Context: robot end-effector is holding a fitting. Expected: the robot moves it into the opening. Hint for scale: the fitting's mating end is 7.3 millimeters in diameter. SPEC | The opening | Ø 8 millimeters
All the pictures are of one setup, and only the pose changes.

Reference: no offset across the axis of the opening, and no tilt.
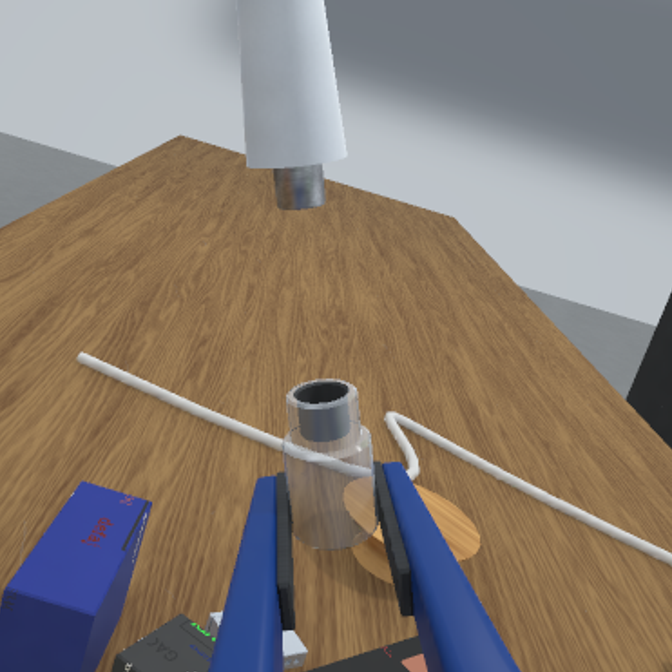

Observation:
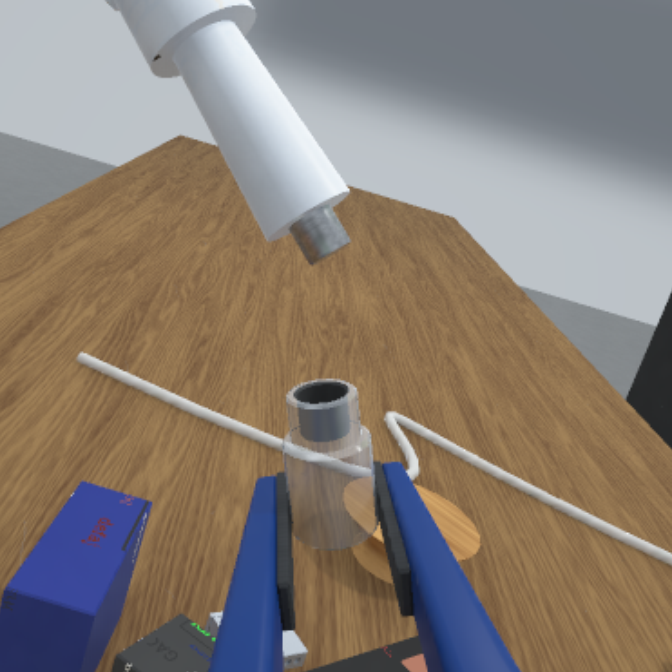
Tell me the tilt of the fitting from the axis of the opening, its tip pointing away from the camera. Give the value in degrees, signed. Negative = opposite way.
-18
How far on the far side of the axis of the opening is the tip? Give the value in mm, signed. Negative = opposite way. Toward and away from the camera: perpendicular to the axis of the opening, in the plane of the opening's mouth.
1.1
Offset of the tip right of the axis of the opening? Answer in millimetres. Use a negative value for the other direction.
3.7
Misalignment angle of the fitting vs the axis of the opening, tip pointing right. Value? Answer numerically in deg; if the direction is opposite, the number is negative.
25

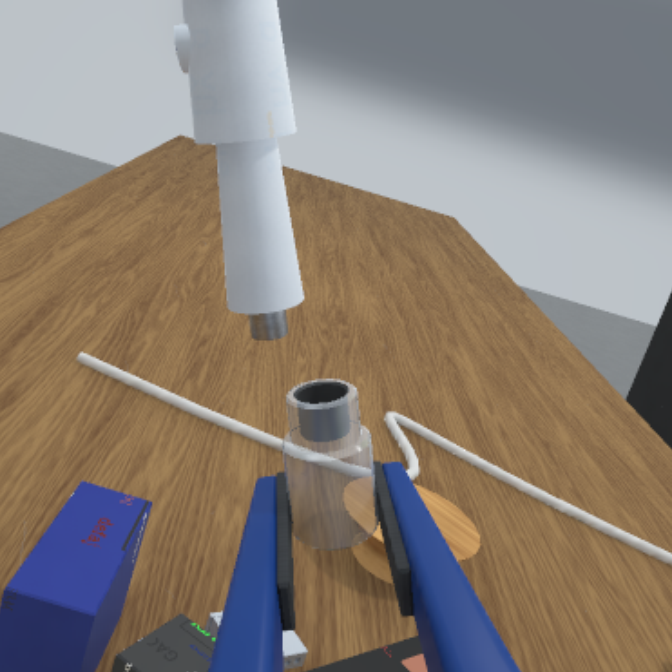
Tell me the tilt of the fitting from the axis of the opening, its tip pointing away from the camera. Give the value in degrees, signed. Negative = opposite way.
0
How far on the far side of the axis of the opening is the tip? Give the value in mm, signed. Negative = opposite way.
30.5
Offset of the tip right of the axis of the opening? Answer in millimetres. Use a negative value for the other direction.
-7.7
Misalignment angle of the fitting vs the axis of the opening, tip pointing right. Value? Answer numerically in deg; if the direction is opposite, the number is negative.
0

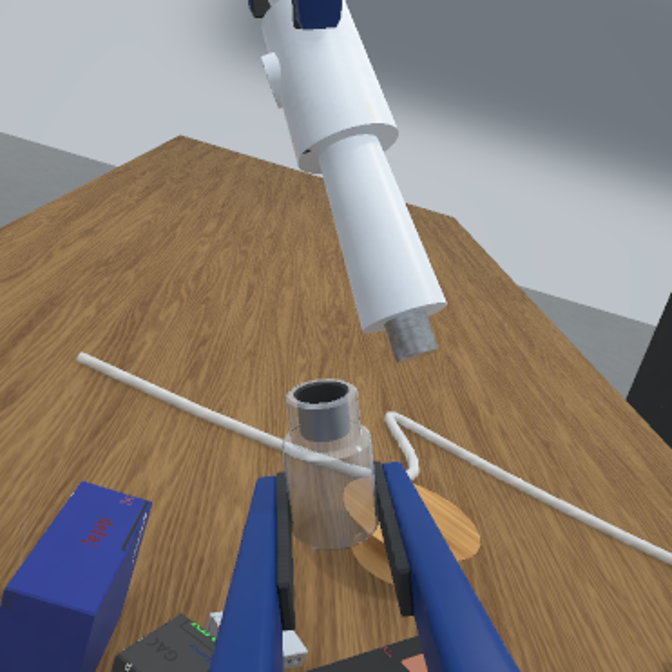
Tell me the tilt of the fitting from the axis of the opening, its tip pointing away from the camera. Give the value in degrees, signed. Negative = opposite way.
-28
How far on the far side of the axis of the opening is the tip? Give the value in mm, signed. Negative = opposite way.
7.0
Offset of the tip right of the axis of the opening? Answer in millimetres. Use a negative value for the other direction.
15.8
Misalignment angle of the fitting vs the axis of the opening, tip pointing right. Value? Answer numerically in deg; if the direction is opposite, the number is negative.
13
